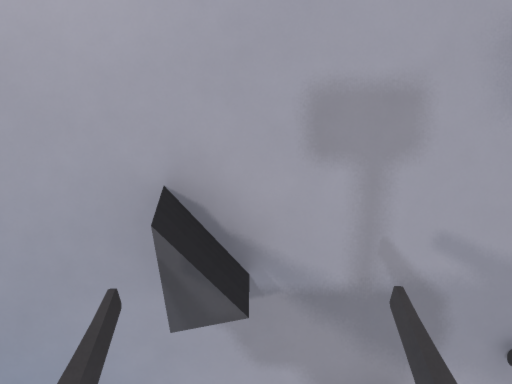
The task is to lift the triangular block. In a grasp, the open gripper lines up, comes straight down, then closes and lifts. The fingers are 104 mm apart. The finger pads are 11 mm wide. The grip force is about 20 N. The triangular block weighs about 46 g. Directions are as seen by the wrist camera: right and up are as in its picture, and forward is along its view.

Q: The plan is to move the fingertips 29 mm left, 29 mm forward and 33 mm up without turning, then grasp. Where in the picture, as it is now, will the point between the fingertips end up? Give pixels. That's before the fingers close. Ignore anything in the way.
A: [192, 206]

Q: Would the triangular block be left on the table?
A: No.
